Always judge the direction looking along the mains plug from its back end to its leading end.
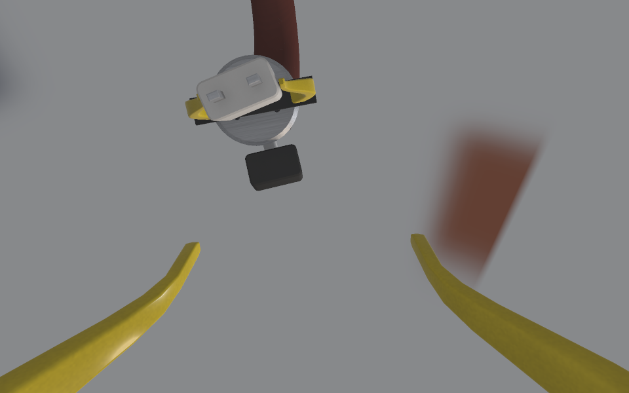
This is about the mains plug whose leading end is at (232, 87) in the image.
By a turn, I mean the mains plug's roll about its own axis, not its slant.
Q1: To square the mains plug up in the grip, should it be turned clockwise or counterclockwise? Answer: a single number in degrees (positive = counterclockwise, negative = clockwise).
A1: 11.3
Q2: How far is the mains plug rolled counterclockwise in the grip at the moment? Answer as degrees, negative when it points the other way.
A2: -11.3
